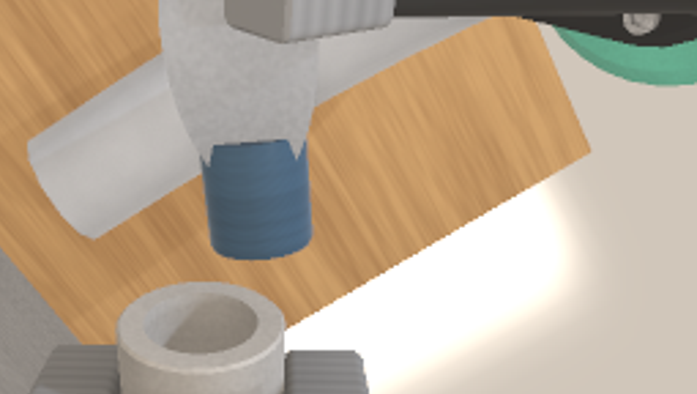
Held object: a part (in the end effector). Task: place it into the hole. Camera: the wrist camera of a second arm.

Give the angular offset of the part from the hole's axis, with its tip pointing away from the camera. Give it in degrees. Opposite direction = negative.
-7
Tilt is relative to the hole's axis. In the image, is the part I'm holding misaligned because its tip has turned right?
Yes
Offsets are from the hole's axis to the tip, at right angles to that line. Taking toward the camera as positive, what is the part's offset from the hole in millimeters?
-15 mm
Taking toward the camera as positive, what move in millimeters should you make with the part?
15 mm
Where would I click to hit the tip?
(261, 242)
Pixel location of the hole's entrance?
(200, 321)
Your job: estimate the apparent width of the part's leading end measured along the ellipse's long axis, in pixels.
97 px
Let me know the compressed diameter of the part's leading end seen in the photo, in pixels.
34 px
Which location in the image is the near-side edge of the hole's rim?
(199, 354)
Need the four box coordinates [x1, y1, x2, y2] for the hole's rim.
[143, 292, 257, 353]
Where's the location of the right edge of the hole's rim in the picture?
(258, 321)
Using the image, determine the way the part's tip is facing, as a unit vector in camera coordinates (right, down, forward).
[0.09, 0.88, 0.48]
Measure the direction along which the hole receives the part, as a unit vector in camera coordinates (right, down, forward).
[-0.01, 0.81, 0.58]
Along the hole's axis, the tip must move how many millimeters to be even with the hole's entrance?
3 mm
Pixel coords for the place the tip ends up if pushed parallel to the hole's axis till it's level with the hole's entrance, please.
(261, 260)
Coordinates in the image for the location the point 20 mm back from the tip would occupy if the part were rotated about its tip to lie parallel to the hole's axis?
(263, 84)
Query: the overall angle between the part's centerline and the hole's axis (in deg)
9 degrees
